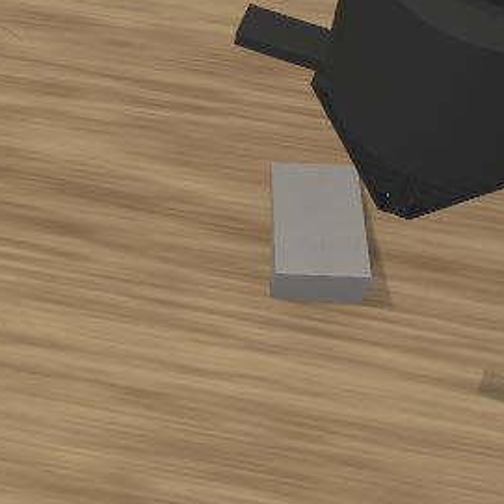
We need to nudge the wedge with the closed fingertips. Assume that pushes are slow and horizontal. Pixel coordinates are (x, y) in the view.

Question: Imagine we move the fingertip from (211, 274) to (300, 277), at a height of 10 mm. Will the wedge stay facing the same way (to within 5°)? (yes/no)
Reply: no
